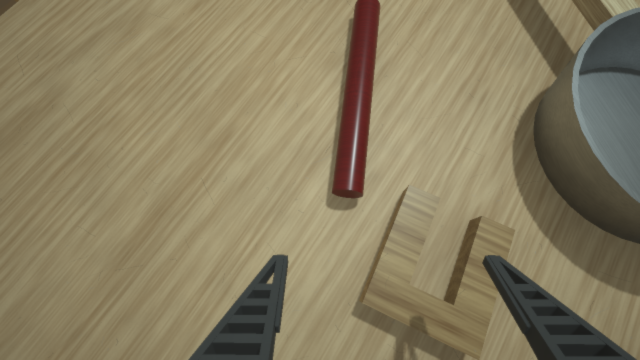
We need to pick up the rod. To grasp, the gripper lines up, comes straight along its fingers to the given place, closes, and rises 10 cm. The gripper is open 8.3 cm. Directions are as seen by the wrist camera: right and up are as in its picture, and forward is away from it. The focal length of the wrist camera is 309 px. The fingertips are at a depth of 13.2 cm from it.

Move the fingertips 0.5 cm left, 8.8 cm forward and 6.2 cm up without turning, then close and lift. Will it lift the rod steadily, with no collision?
Yes
